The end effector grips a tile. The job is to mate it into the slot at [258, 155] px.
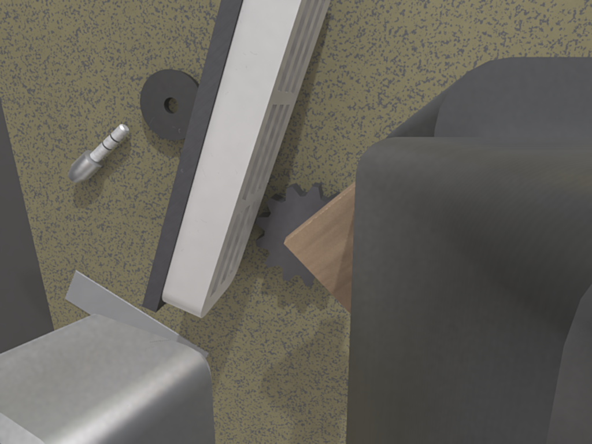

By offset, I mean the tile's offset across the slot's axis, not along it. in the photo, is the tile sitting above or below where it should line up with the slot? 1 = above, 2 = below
2
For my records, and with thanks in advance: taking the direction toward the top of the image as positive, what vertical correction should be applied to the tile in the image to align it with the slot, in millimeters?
+10.7 mm
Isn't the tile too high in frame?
No
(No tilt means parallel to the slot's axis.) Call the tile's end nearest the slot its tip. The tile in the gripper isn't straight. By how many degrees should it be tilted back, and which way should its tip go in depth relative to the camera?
14°, tip away from the camera
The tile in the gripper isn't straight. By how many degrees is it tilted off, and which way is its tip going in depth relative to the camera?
14°, tip toward the camera
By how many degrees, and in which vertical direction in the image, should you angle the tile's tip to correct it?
26° down
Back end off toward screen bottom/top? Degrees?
Toward screen bottom, 26°
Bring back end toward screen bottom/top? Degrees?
Toward screen top, 26°
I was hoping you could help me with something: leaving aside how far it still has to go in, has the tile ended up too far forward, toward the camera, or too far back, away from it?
forward
